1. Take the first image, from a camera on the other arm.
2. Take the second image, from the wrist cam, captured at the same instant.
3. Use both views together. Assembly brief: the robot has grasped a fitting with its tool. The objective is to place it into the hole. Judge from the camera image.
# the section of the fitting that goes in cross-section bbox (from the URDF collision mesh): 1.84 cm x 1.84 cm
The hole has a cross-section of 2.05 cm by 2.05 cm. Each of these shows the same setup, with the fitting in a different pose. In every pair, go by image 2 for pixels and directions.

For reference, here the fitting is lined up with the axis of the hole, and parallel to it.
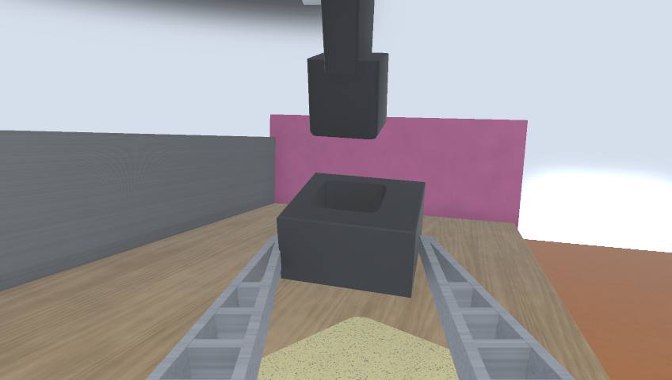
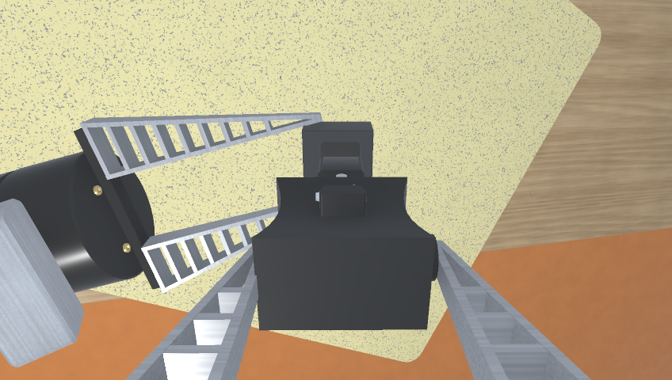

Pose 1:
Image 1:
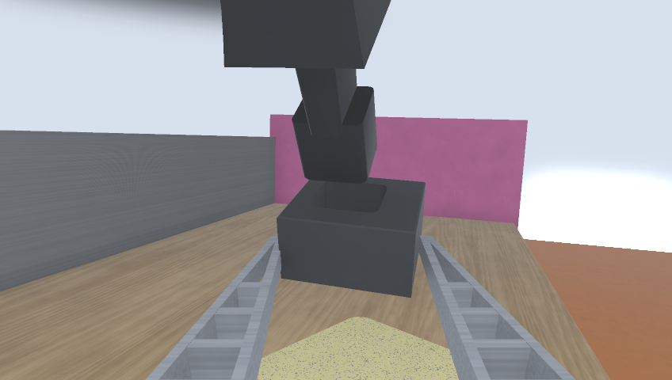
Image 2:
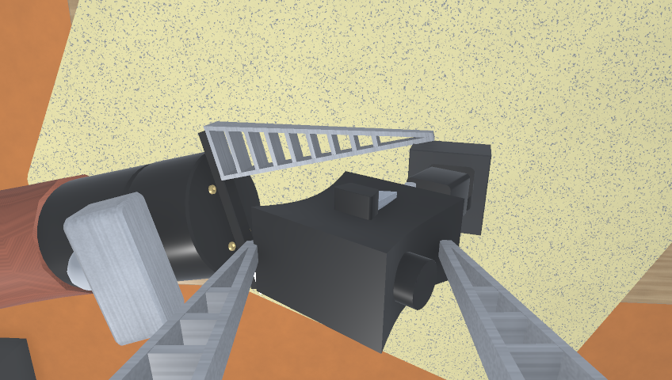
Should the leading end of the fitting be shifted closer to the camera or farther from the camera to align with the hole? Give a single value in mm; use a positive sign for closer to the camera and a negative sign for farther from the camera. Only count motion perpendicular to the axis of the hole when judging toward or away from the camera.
-2.3
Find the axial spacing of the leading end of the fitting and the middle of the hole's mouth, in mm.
10.3
